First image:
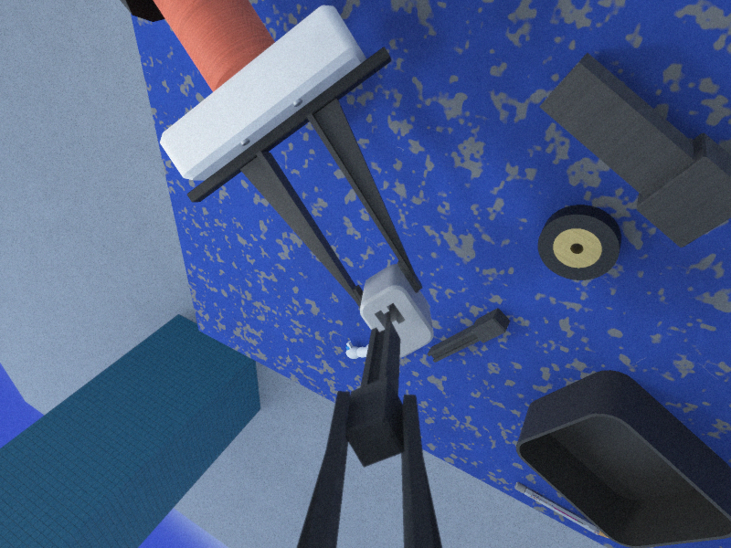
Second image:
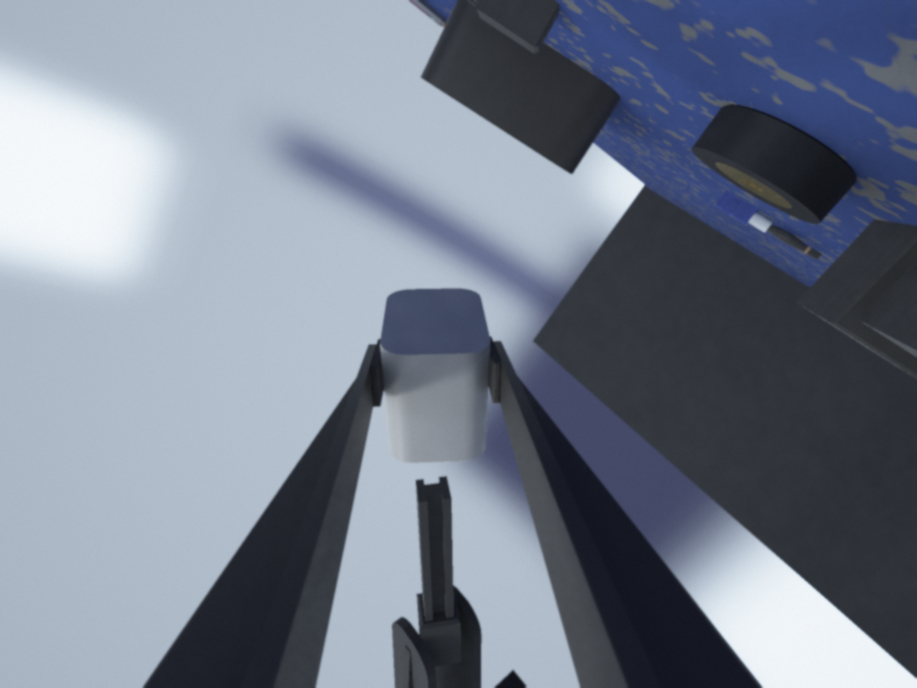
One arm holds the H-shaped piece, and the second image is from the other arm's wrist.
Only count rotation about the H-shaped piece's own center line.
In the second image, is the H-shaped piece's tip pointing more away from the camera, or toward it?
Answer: Toward
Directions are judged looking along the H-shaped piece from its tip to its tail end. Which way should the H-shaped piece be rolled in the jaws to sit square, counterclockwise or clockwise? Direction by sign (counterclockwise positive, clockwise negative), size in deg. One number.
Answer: 29
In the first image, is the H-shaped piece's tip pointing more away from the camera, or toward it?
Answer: Away
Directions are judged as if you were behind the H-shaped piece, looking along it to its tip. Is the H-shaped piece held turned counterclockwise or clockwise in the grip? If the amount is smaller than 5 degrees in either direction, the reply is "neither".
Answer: Counterclockwise
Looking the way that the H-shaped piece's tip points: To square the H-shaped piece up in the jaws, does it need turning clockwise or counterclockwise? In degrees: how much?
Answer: 29 degrees clockwise
